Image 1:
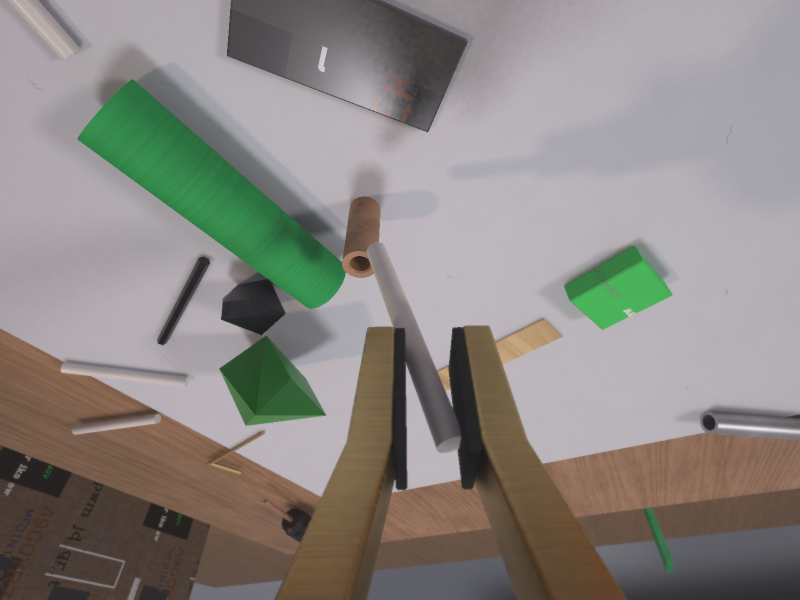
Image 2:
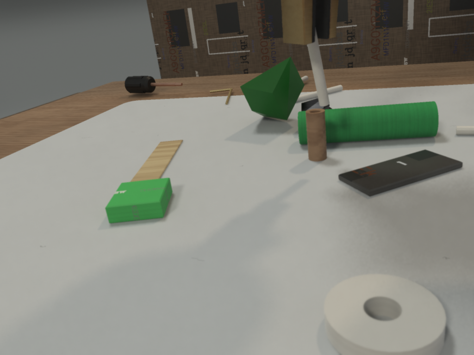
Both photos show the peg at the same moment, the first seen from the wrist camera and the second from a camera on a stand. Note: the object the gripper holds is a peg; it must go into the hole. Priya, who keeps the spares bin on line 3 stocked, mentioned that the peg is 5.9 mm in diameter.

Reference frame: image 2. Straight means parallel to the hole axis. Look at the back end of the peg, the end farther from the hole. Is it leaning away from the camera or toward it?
Toward it

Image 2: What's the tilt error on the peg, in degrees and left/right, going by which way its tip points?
8° right

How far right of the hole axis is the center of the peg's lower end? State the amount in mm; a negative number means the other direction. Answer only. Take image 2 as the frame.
5.8

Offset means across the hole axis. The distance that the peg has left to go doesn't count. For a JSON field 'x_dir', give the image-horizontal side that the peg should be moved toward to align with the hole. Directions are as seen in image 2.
left

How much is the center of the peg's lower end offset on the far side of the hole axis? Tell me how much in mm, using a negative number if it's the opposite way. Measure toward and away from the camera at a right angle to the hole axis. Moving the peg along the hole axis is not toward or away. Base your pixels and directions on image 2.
-12.2

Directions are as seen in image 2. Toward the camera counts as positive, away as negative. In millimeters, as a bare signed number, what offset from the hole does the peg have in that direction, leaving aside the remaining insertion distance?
12.2
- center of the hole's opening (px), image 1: x=360, y=264
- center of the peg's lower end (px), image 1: x=376, y=250
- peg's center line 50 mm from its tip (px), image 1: x=429, y=388
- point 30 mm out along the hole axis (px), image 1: x=353, y=336
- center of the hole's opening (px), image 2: x=315, y=111
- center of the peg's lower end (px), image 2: x=324, y=103
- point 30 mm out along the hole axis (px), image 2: x=312, y=61
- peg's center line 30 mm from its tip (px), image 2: x=315, y=55
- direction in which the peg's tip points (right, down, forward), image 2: [0.28, 0.79, 0.55]
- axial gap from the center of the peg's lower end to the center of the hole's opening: 7.0 mm
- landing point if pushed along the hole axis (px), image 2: x=325, y=115
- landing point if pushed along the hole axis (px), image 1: x=377, y=235

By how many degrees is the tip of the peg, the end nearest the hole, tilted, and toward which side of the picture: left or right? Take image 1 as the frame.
15° to the left

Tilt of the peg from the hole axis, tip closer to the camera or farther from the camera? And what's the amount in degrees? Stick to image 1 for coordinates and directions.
farther, 4°

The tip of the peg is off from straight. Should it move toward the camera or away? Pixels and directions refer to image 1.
toward
